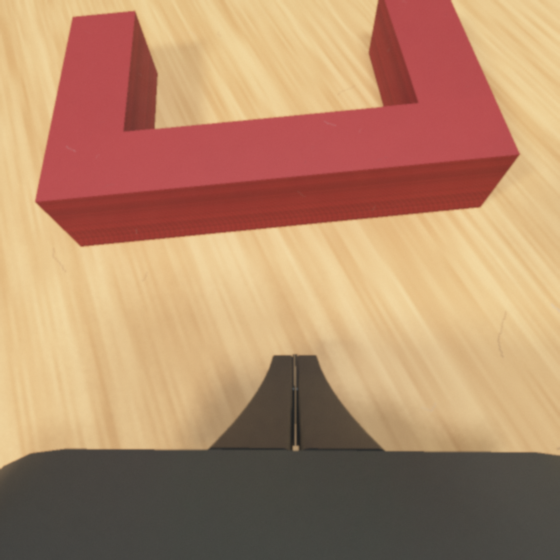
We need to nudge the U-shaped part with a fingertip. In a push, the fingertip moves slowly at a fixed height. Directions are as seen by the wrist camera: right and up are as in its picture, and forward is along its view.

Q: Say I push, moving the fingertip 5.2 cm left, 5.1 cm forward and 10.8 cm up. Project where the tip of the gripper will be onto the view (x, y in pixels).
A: (171, 100)

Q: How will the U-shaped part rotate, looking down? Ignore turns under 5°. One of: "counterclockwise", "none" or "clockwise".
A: clockwise

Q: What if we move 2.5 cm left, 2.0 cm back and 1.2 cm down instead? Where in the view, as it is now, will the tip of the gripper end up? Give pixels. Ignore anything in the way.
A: (198, 450)

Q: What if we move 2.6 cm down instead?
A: (295, 466)

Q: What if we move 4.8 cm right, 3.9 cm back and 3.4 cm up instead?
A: (537, 262)

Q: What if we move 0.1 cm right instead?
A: (298, 379)
